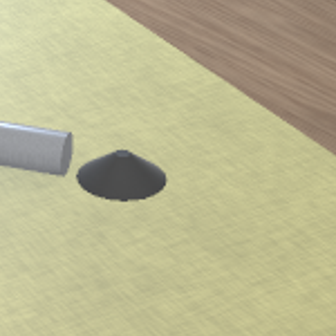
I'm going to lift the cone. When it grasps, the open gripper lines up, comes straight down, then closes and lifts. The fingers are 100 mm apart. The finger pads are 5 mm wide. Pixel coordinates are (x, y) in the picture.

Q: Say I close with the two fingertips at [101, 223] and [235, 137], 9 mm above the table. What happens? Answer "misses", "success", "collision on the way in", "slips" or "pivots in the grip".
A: misses
